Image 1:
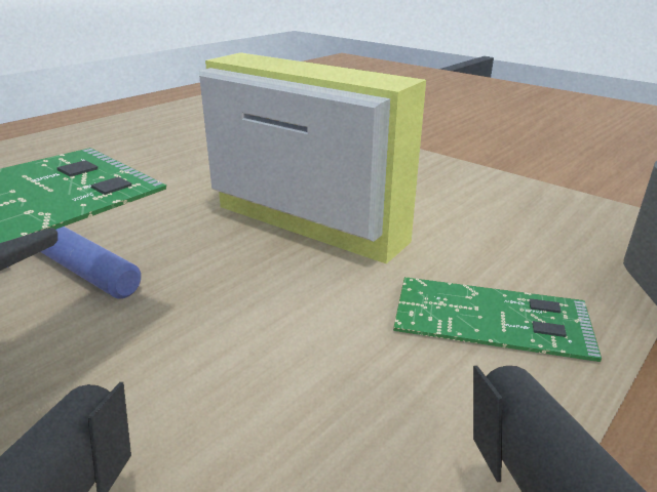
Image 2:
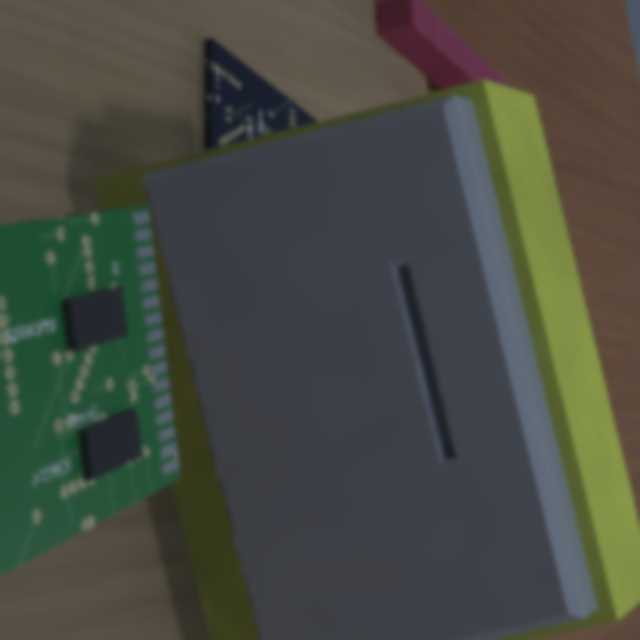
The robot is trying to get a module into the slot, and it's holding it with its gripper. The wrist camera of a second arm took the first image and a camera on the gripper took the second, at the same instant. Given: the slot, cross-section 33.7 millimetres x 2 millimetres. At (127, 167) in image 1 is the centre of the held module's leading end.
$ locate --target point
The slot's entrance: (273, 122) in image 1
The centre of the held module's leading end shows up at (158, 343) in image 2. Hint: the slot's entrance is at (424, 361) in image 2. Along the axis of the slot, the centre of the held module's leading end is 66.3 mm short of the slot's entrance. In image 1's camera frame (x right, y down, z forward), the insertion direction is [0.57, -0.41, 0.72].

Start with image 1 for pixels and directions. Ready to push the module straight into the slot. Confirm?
Not yet. Tilt the module's back end 3° down in the image and 10° away from the camera, pivoting on its tip. Twist it 12° counterclockwise, as seen from its back end. Shift the module 3.0 mm down in the image and 6.8 mm towards the camera. Then slide it straight in.
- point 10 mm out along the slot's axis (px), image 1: (257, 128)
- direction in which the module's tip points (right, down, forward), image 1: [0.44, -0.34, 0.83]
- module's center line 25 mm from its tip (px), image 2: (36, 384)
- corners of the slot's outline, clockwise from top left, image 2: (394, 266), (405, 263), (454, 457), (443, 459)
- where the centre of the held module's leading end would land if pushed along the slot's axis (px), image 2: (413, 319)
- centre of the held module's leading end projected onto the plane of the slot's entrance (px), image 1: (259, 119)
